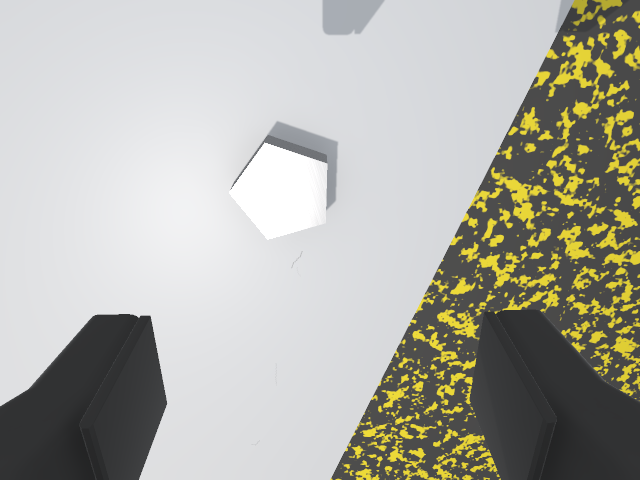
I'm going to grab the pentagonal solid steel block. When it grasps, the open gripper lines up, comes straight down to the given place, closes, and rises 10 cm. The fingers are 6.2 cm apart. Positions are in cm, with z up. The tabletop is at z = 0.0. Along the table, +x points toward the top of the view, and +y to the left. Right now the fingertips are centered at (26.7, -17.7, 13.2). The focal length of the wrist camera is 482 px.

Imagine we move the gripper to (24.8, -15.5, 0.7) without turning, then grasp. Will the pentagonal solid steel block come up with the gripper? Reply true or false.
true

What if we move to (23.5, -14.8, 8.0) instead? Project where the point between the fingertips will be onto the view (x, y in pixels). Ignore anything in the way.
(229, 332)

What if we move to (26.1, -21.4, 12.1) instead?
(485, 347)
